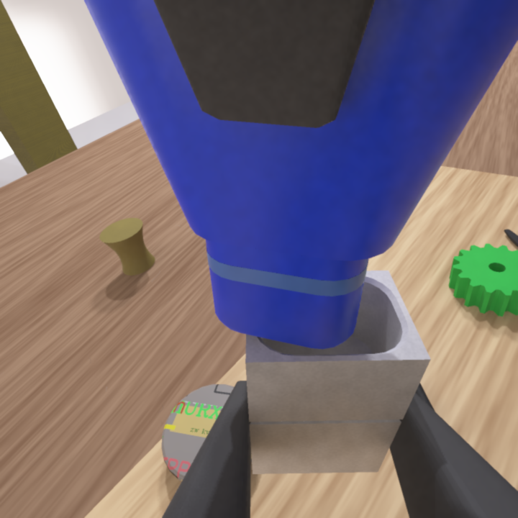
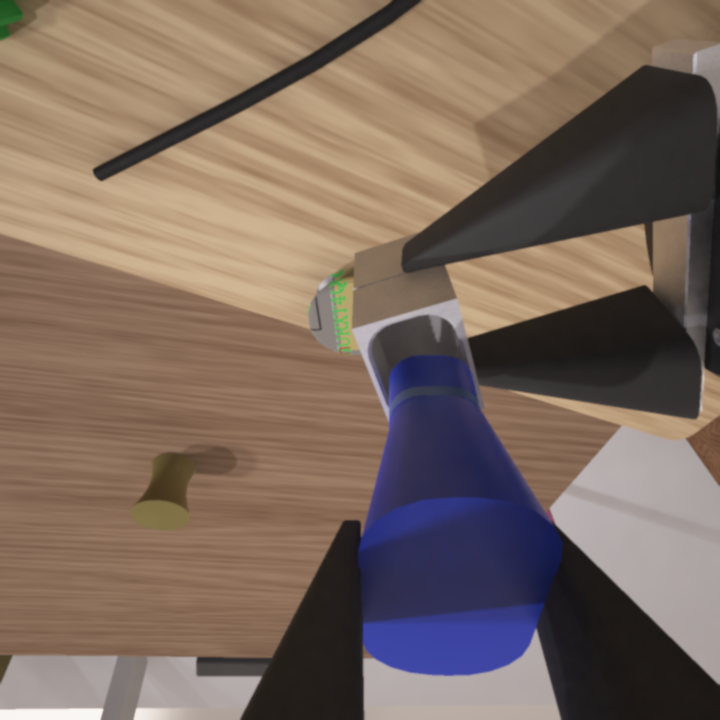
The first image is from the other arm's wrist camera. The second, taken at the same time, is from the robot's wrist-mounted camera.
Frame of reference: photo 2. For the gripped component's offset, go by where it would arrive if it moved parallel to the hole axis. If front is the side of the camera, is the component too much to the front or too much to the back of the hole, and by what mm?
Too much to the back, 9.2 mm.
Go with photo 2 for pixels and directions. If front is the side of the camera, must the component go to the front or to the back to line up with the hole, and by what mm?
To the front, 9.2 mm.
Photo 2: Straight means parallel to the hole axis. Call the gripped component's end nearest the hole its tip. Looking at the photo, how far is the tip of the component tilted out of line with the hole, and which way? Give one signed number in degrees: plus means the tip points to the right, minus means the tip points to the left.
3°
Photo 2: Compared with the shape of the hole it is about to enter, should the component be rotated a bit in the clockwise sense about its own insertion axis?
No
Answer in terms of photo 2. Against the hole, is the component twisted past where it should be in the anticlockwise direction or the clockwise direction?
clockwise
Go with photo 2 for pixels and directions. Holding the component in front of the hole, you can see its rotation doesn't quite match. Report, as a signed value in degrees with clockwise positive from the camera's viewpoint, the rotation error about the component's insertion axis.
+17 degrees
